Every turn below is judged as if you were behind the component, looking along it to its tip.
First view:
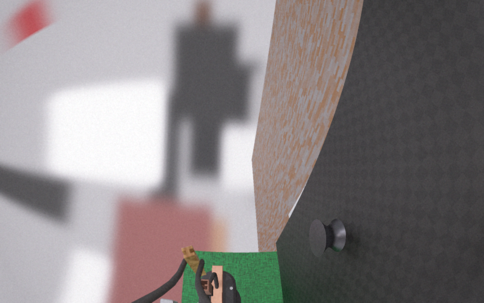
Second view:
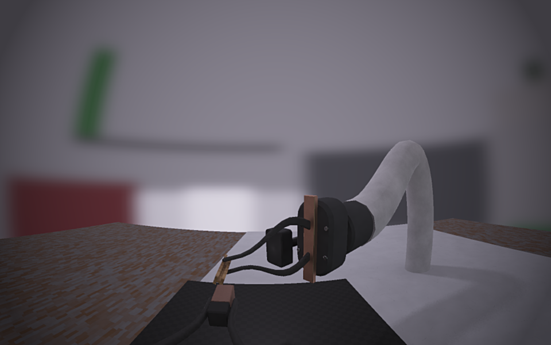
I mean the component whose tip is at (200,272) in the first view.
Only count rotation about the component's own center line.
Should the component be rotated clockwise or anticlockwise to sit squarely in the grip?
Clockwise

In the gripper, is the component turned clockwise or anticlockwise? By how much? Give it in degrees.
Anticlockwise, 22.9°
